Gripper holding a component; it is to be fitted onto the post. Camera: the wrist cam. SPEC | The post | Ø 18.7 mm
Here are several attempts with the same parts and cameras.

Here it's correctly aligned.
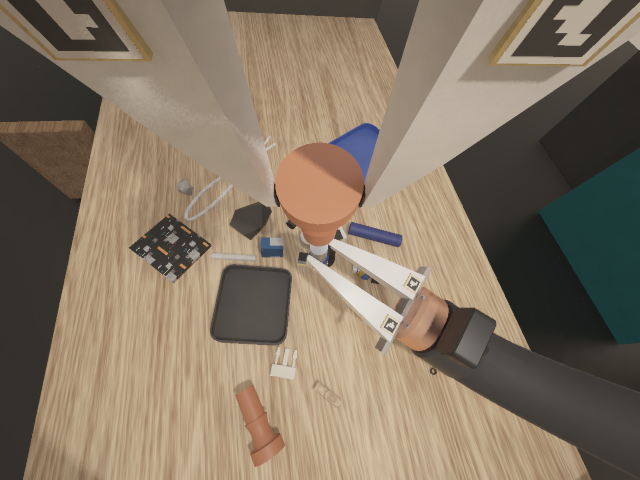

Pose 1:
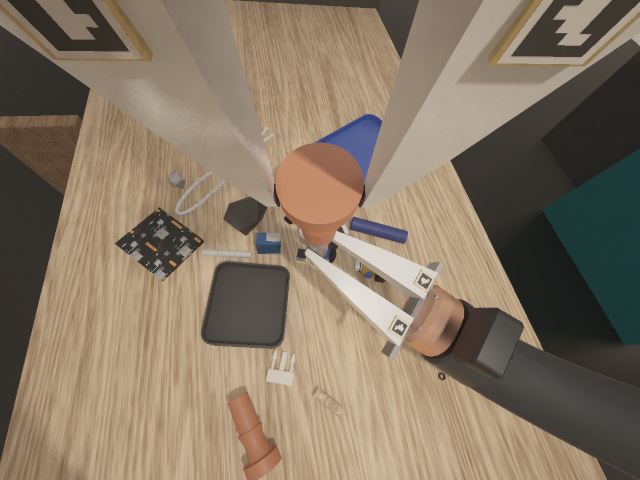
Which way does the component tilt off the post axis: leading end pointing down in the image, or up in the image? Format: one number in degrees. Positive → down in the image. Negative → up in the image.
0
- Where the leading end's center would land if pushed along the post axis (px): [318, 238]

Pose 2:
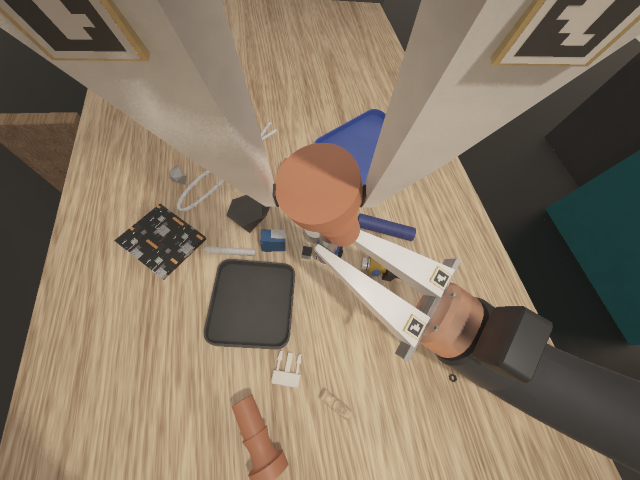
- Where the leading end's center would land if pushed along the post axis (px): [341, 234]

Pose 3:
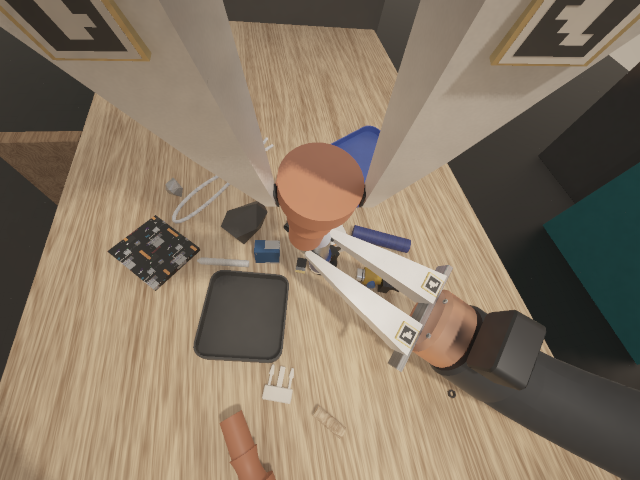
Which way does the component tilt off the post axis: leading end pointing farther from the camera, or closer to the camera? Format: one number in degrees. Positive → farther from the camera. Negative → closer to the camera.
+1
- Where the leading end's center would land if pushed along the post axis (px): [306, 239]

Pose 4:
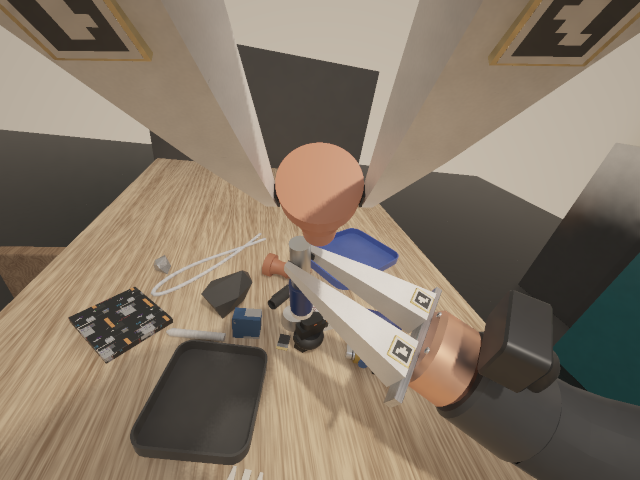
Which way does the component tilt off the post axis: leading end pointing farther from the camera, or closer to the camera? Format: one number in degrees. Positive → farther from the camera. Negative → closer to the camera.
+33
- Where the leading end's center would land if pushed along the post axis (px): [318, 243]

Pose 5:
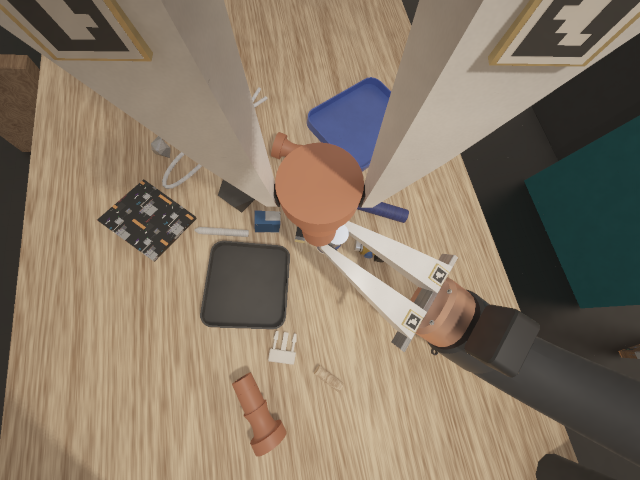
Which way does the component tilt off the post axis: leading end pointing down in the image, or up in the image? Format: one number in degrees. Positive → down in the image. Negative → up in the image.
+8
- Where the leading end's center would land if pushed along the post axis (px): [318, 231]

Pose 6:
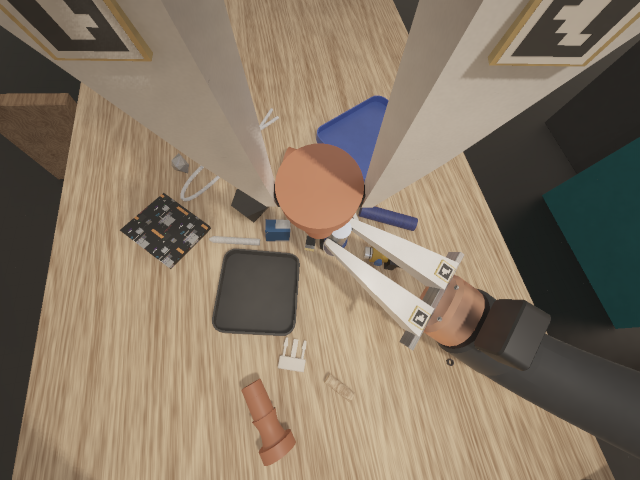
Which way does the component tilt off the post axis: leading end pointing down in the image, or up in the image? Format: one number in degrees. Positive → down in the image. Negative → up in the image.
-2
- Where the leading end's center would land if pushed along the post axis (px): [318, 227]

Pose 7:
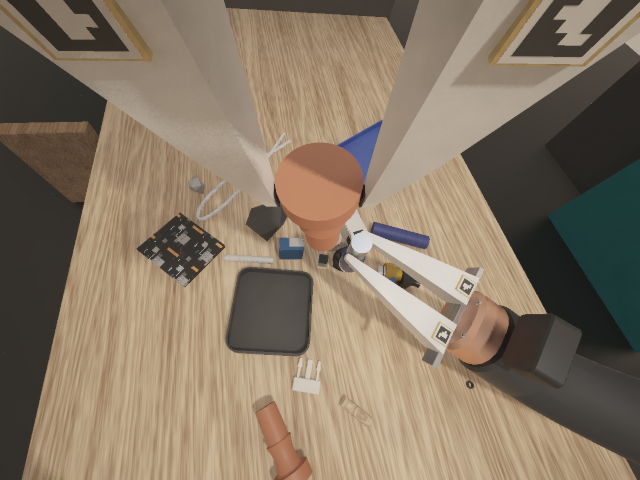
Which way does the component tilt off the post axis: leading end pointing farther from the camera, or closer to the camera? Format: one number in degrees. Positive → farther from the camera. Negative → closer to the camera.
-2
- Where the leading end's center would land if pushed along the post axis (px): [322, 242]
